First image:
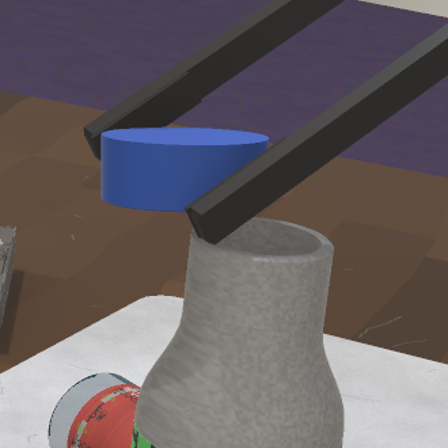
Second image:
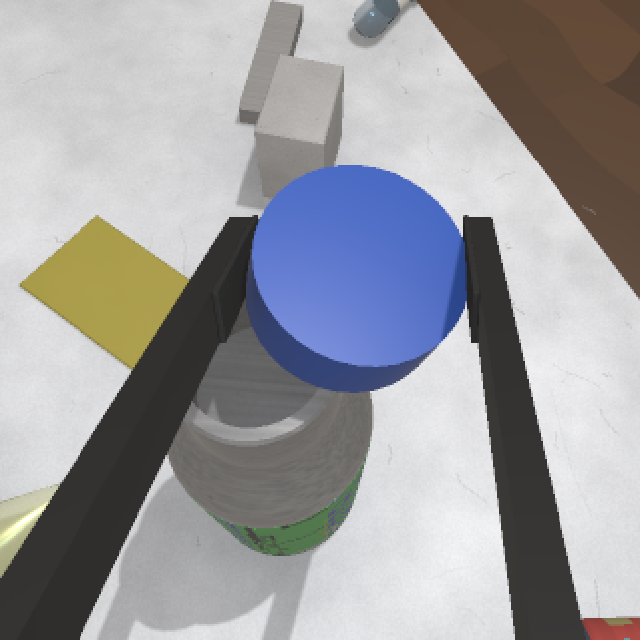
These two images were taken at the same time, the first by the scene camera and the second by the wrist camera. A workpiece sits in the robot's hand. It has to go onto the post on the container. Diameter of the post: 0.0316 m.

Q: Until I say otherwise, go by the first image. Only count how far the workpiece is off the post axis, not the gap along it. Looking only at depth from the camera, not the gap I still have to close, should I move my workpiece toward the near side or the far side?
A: Toward the near side.

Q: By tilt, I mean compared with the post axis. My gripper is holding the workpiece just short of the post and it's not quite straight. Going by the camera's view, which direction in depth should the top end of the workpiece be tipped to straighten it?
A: Toward the camera

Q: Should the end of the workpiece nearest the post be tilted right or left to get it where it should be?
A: left

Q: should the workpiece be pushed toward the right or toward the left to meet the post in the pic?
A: toward the right

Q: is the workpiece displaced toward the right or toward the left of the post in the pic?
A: toward the left

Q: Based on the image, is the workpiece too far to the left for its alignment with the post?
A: Yes
